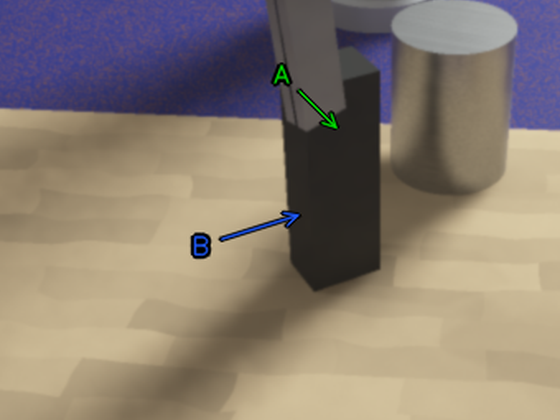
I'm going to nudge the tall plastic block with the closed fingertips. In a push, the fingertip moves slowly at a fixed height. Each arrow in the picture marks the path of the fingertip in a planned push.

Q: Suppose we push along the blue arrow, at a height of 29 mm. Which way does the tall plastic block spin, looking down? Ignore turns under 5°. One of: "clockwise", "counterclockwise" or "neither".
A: clockwise
